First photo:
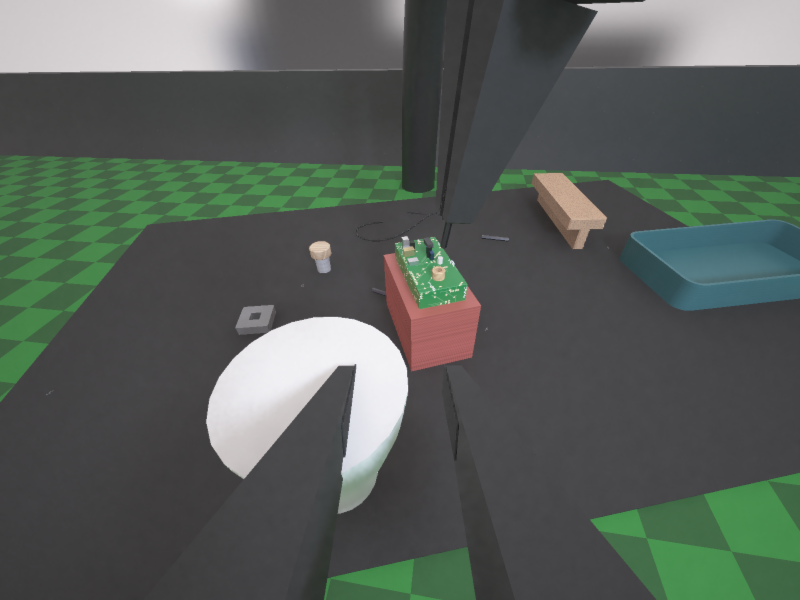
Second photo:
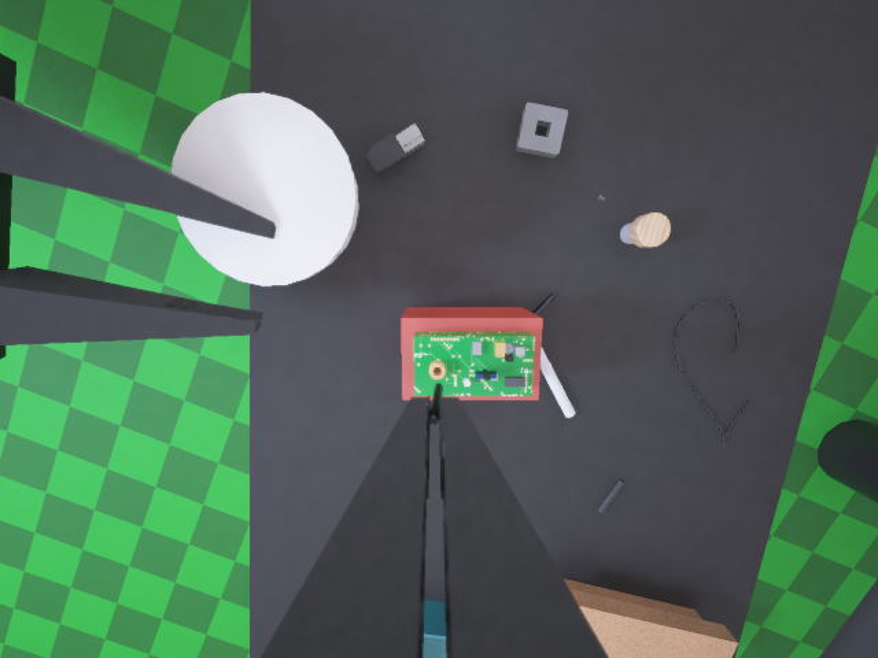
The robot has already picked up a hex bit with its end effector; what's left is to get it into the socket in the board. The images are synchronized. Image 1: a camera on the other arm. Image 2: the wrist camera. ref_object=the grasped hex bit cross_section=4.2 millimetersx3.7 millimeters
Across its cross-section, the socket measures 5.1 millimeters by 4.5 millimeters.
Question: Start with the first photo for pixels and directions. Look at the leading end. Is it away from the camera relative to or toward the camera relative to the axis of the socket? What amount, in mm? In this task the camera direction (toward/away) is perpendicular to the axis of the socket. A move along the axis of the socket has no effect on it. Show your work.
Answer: The first photo: leading end at (443, 247), socket at (438, 269)
The second photo: leading end at (438, 386), socket at (437, 371)
Let g be the gap along the axis, d the offset away from the first photo's camera, and s the offset to the right in the first photo
s ≈ 1.9 mm
In the first photo it looks 14.4 mm out along the axis: 0.82 g + 0.58 d = 14.4
In the second photo it looks 0.5 mm across the axis (right is positive): 0.92 d - 0.4 s = 0.5
Solving: g = 16.6 mm, d = 1.4 mm
So: 1.4 mm away

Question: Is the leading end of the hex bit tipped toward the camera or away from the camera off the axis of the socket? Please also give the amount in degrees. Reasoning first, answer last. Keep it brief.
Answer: Leading end at (443, 247)
10 mm back along its center line: (446, 233)
If it were straight, that would be at (444, 233)
The difference has a component of 0.2 px toward the camera
At about 0.81 px/mm, that's 0.2 / 0.81 = 0.2 mm
Its back end leans asin(0.2 / 10) = 1° that way, so its leading end points away from the camera
So: 1° away

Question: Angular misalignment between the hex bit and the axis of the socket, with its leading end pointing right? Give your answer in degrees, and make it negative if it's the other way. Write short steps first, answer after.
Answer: Leading end at (443, 247)
10 mm back along its center line: (446, 233)
If it were straight, that would be at (444, 233)
The difference has a component of 2.2 px right
At about 1.64 px/mm, that's 2.2 / 1.64 = 1.3 mm
Its back end leans asin(1.3 / 10) = 7° that way, so its leading end points left
So: -7

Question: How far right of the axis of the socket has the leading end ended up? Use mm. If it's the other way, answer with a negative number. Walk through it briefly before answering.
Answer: Leading end at (443, 247), socket at (438, 269)
Gap along the axis ≈ 16.6 mm
Pushed straight in, it lands at (441, 268)
Its miss has a component of 2.9 px right
Scale that way ≈ 1.51 px/mm
Offset = 2.9 / 1.51 = 1.9 mm
So: 1.9

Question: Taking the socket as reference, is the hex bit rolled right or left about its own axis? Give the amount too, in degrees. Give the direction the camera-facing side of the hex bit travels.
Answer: Can't tell exactly from this view: somewhere between 16° left and 23° right. I'd look again from closer, or from another side.
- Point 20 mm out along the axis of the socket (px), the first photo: (440, 243)
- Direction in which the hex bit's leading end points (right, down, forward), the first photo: [-0.11, 0.73, 0.68]
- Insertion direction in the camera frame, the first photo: [0.02, 0.76, 0.65]
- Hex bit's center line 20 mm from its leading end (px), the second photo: (435, 407)
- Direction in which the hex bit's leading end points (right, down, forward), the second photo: [0.08, -0.28, 0.96]
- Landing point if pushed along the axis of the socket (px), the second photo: (438, 376)
